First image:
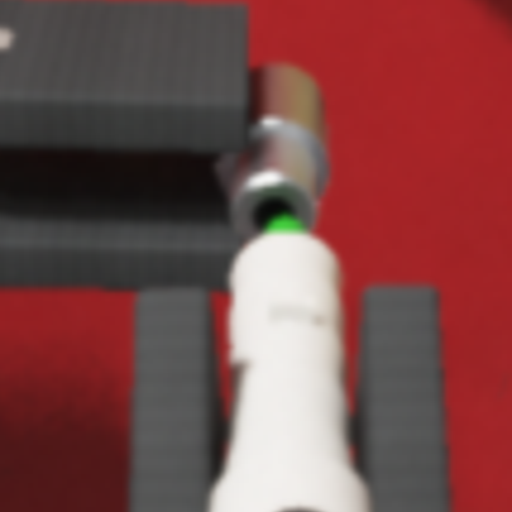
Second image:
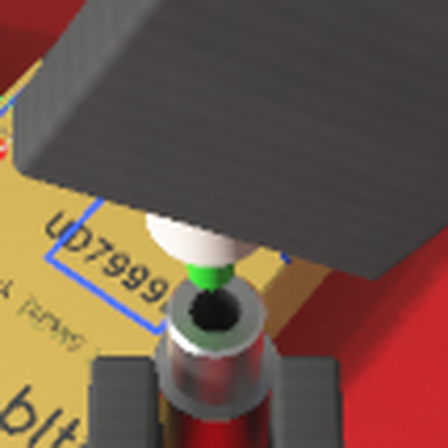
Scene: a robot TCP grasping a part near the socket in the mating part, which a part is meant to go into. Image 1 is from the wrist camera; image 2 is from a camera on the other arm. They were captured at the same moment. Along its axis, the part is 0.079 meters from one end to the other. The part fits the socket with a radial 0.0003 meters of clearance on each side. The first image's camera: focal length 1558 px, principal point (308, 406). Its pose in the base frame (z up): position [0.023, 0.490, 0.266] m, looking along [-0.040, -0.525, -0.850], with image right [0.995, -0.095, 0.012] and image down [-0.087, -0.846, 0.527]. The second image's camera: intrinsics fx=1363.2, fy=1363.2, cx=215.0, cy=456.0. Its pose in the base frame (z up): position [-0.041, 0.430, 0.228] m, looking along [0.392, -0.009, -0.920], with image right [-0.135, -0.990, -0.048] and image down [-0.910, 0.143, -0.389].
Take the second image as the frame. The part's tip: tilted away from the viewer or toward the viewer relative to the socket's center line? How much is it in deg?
Can't tell exactly from this view: somewhere between 6° toward and 23° away. A closer look or another angle would help.

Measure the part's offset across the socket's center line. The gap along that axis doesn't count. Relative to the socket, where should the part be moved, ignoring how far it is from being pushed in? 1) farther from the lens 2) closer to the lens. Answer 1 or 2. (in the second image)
2

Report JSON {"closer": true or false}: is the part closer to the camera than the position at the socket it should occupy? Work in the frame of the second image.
{"closer": false}
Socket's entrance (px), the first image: (274, 216)
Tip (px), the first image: (286, 236)
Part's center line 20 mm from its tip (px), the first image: (288, 349)
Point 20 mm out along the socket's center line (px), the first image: (274, 323)
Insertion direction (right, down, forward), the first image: [-0.02, -0.57, 0.82]
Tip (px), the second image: (211, 270)
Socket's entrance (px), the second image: (215, 310)
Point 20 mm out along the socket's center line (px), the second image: (215, 170)
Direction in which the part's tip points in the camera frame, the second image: [0.00, 0.40, 0.92]
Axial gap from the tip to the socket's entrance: 4.6 mm
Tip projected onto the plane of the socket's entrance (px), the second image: (211, 298)
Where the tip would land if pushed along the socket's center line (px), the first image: (286, 213)
